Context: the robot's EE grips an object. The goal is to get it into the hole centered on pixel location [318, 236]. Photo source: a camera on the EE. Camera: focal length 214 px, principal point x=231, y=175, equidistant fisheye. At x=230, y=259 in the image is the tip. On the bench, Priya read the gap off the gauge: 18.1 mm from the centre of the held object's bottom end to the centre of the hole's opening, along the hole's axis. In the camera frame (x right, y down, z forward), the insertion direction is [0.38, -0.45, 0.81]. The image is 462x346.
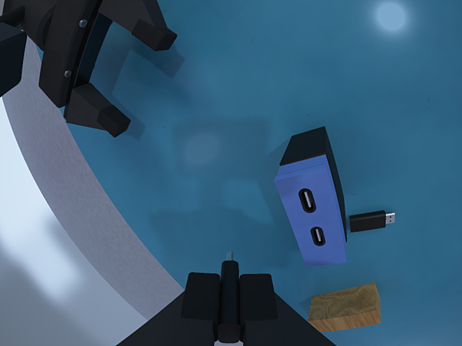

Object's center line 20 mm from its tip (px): x=229, y=300
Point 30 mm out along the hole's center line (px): x=308, y=301
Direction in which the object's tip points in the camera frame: [0.01, -0.33, 0.94]
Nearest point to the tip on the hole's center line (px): x=313, y=272

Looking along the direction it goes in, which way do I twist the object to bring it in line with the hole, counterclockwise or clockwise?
Twist it 25° counterclockwise.

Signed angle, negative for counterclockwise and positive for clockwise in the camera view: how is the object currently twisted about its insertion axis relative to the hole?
25°

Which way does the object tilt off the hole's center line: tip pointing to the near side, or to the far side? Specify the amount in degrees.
Far side, 12 degrees

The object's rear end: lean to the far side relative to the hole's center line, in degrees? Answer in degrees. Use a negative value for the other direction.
-12

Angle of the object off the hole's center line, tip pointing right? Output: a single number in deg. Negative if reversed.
-21

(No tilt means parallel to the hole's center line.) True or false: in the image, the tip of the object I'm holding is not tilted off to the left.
False

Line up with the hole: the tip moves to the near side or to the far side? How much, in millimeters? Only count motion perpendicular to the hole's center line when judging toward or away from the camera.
Near side, 7 mm
